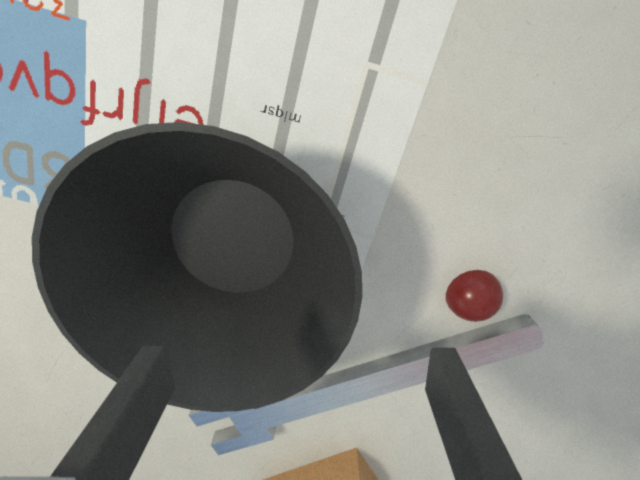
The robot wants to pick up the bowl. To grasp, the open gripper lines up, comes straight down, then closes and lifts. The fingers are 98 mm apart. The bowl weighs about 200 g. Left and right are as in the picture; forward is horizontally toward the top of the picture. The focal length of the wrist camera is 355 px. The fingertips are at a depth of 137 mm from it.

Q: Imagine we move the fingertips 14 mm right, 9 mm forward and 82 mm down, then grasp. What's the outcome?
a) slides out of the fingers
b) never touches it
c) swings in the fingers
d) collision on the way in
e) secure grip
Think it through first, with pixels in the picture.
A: Open fingertips: (248, 254) and (415, 254)
Their height above the table: 37 mm
Way in: clear.
The fingers overlap it by 36 mm from their tips.
Width at the pads: 22 mm
Once gripped, the pads press on it about 15° from head-on.
Weight: about 200 g
Center of mass: (221, 257), 71 mm horizontally from the middle of where it's gripped
That's more twist than the pads can resist.
Answer: c

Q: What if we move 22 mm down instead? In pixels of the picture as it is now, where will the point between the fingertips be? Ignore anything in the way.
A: (302, 331)

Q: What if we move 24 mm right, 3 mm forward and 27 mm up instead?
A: (369, 421)
